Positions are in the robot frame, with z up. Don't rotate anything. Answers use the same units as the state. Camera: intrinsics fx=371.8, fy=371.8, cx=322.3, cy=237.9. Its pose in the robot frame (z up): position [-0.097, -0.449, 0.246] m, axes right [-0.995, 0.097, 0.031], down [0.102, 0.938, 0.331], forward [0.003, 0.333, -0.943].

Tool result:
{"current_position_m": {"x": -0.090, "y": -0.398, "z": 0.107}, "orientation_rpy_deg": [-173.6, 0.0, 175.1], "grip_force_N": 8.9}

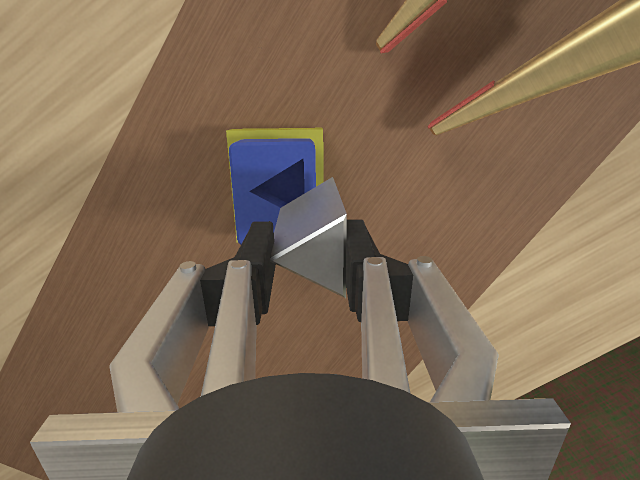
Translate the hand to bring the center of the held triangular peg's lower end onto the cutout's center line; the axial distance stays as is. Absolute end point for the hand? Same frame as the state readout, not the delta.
{"x": -0.075, "y": -0.406, "z": 0.107}

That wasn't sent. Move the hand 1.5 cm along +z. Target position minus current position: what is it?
{"x": 0.000, "y": 0.000, "z": 0.015}
